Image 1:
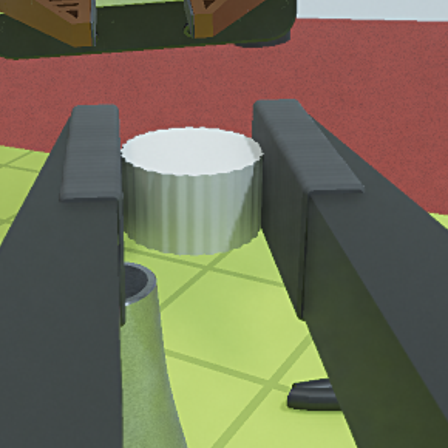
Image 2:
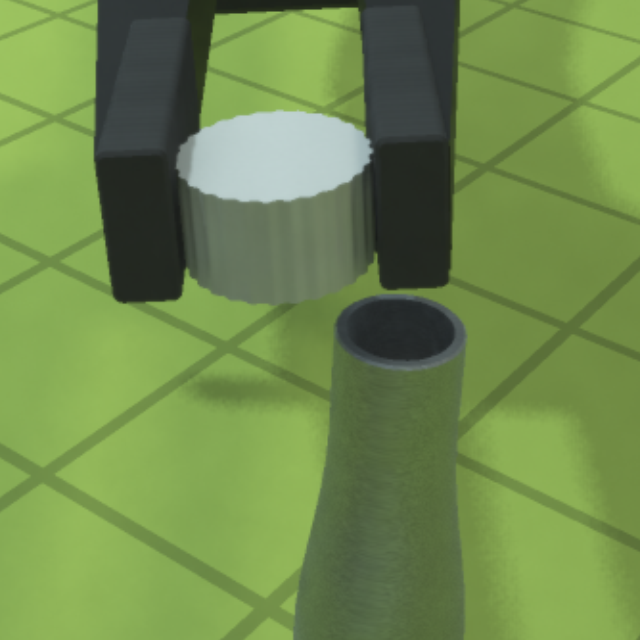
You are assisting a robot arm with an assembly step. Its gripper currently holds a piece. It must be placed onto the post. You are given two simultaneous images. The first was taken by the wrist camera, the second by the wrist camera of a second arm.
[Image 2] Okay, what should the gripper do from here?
Tilt the piece's back end 4.9° right, pivoting on its bottom. Move the piece 14.9 mm right. Then guide it straight on.
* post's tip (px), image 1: [109, 282]
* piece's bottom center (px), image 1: [191, 224]
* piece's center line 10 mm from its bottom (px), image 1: [191, 168]
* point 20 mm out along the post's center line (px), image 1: [94, 174]
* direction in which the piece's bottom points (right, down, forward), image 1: [0.02, 0.94, 0.34]
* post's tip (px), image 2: [400, 328]
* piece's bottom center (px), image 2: [280, 252]
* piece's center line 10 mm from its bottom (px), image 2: [275, 178]
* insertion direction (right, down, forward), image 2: [-0.04, 0.89, 0.46]
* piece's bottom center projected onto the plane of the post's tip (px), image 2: [278, 321]
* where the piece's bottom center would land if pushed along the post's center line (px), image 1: [196, 276]
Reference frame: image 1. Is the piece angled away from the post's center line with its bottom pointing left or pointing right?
left
